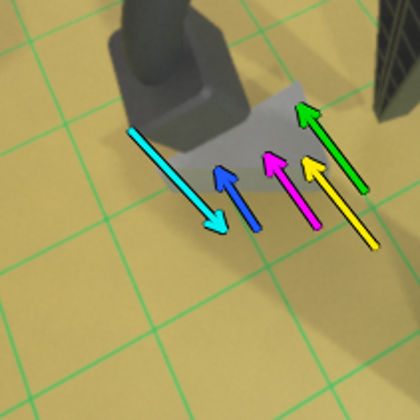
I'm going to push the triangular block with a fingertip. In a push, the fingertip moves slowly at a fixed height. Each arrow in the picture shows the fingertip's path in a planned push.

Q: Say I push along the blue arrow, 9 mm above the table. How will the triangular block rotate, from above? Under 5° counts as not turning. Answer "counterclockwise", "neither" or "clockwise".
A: clockwise
